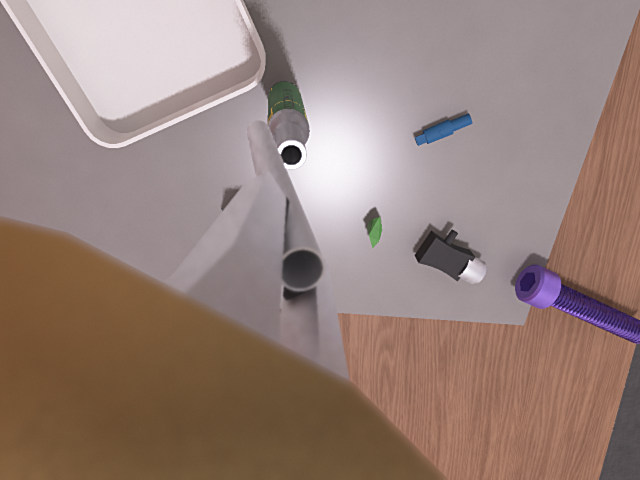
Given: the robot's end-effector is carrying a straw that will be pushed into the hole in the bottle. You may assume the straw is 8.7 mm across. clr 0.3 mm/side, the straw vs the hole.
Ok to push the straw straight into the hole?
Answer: No. Swing the straw's rear end 5° left and 2° down in the image, pivoting on its tip. Move the straw 12.6 mm right and 16.3 mm down in the image. Then guide it straight in.
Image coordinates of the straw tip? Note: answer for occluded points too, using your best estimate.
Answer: (258, 132)
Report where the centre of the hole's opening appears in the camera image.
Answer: (291, 155)
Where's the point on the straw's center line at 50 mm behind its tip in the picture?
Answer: (269, 168)
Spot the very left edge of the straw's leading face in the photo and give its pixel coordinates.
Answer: (246, 132)
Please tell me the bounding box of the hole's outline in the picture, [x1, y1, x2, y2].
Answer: [280, 144, 302, 165]
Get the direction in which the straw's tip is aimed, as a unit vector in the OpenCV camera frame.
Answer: [-0.18, -0.41, 0.90]
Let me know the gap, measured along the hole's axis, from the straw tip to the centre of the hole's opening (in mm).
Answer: 24.2 mm
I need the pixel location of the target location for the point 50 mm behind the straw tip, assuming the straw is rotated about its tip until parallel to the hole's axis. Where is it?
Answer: (254, 175)
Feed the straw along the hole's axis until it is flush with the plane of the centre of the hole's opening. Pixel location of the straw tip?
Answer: (259, 117)
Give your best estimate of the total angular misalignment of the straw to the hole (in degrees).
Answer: 6°
